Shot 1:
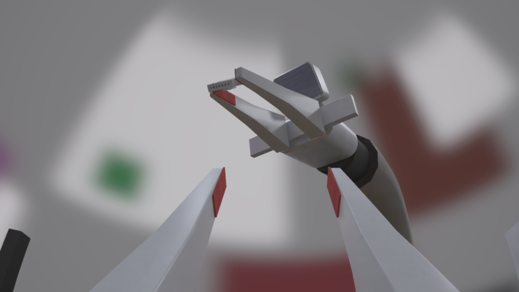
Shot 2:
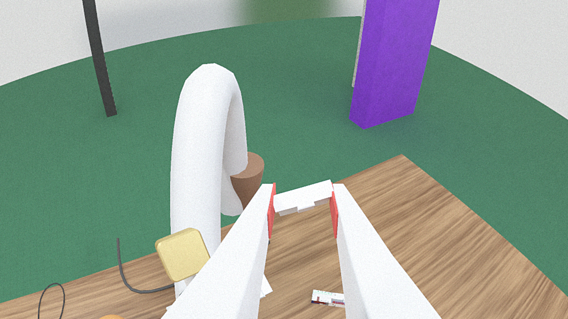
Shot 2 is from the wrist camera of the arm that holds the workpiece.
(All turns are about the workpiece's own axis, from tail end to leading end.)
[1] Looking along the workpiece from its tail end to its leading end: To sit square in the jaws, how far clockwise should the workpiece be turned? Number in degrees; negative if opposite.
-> 16
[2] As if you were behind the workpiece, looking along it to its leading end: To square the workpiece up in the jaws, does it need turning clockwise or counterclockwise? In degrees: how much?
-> clockwise, 16°
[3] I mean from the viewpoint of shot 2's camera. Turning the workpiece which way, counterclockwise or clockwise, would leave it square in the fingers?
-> clockwise
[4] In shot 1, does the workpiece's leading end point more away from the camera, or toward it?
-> toward
